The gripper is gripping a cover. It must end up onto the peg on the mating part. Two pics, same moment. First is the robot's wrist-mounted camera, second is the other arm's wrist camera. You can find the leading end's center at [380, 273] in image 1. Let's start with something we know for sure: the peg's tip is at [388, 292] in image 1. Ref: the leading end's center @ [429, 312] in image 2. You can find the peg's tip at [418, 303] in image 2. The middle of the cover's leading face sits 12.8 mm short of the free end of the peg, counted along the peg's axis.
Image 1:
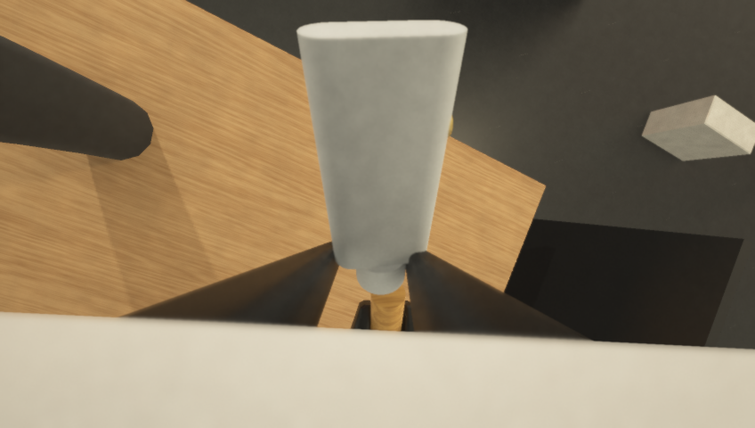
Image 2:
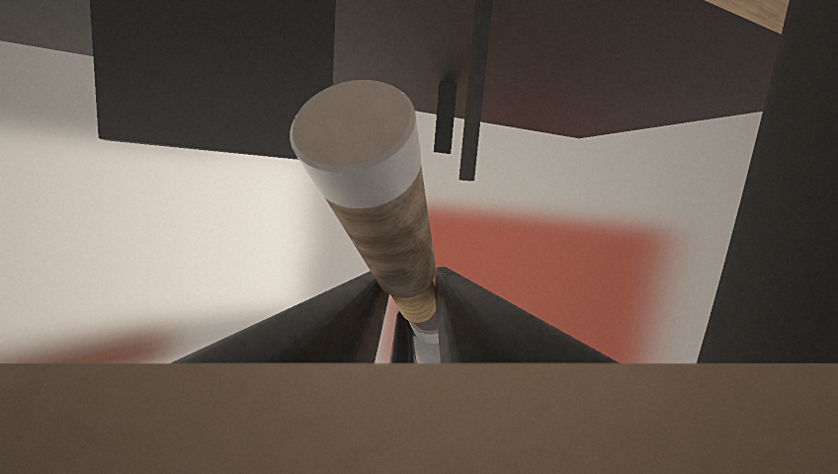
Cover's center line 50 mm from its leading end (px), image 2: [438, 343]
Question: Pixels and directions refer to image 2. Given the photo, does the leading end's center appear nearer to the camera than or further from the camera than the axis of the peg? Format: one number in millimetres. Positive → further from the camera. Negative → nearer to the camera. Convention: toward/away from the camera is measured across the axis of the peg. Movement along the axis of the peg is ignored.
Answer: -1.1
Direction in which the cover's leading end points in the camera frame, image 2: [-0.12, -0.54, -0.83]
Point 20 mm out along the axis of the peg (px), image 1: [390, 260]
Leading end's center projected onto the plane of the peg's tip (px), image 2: [427, 303]
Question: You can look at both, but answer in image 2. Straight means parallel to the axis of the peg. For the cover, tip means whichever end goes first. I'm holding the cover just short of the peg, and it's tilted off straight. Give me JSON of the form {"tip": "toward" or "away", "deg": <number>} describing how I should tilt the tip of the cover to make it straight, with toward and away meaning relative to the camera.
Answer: {"tip": "toward", "deg": 5}
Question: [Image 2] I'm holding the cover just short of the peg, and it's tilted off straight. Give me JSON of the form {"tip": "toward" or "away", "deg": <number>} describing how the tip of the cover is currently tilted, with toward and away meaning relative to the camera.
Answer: {"tip": "away", "deg": 5}
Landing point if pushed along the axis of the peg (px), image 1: [379, 293]
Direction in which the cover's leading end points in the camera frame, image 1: [-0.01, 0.72, 0.69]
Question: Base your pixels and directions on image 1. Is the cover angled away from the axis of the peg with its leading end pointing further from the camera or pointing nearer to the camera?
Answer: Further
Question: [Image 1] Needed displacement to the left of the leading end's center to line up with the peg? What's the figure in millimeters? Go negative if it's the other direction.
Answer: -3.5
